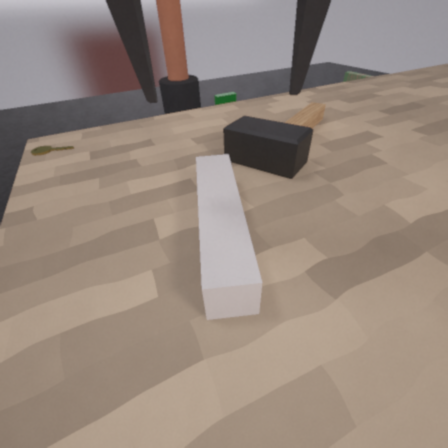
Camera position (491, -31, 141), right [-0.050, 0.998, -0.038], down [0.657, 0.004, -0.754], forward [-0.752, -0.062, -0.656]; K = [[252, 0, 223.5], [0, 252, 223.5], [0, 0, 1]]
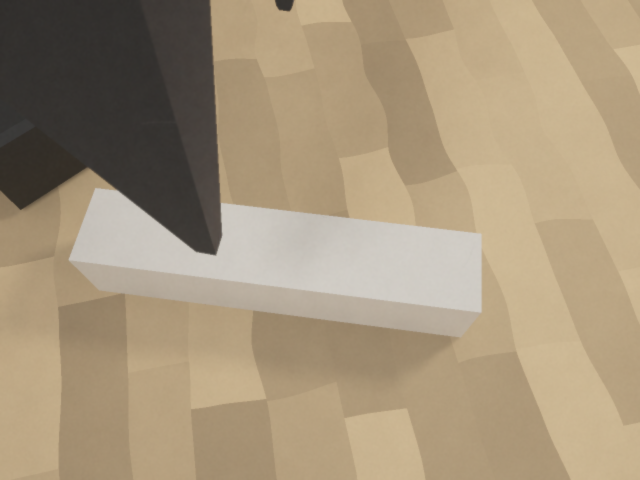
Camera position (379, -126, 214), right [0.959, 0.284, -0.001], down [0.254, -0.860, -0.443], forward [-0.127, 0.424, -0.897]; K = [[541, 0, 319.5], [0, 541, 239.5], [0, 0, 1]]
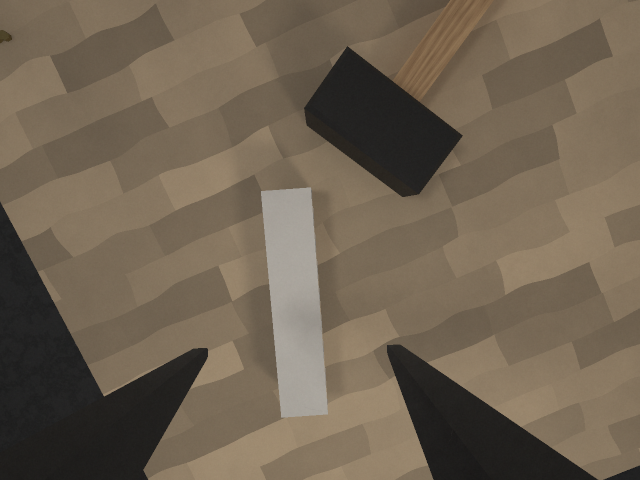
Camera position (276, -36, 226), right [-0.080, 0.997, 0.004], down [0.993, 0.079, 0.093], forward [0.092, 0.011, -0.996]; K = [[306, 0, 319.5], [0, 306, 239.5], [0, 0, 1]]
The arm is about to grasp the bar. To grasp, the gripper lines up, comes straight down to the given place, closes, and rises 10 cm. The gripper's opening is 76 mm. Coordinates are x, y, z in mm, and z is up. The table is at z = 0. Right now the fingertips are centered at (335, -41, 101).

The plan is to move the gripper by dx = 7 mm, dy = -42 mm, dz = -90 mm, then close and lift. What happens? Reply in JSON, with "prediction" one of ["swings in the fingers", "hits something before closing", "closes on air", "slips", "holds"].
{"prediction": "hits something before closing"}
